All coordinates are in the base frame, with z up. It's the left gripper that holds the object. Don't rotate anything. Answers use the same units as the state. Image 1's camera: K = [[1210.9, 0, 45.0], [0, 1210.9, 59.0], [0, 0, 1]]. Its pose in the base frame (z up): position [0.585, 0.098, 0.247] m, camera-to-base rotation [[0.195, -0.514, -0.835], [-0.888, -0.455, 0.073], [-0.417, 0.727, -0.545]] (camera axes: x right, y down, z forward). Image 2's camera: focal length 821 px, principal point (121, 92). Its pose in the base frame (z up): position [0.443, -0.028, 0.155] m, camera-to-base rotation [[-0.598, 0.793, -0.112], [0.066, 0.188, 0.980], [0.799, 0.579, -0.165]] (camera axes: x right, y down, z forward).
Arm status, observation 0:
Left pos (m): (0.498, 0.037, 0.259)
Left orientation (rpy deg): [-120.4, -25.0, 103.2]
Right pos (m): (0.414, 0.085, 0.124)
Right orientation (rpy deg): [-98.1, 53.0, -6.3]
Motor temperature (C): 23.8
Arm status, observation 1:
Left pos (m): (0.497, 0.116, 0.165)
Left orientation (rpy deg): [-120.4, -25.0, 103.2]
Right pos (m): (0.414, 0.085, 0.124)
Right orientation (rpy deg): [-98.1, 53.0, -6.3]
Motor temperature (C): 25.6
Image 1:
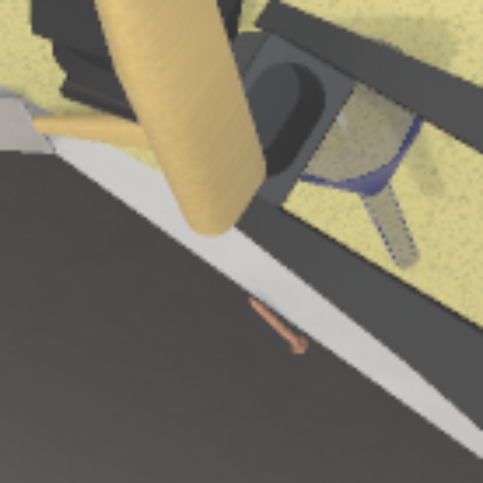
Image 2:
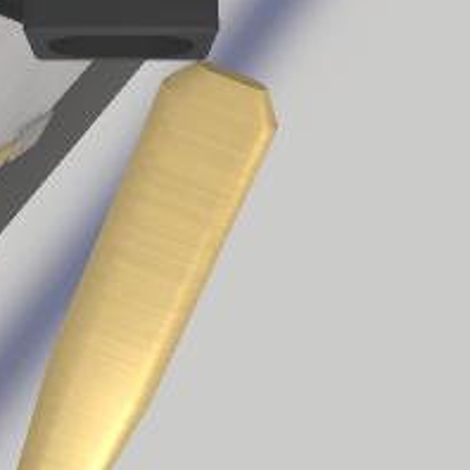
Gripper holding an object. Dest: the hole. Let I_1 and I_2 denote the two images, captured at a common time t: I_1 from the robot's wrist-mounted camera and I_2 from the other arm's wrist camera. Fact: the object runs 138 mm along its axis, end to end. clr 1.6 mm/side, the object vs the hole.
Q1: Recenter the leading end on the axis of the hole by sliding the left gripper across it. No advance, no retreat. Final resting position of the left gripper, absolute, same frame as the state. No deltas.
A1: (0.506, 0.115, 0.154)
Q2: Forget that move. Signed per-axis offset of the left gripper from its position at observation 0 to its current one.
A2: (-0.001, 0.079, -0.094)
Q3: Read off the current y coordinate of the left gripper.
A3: 0.116
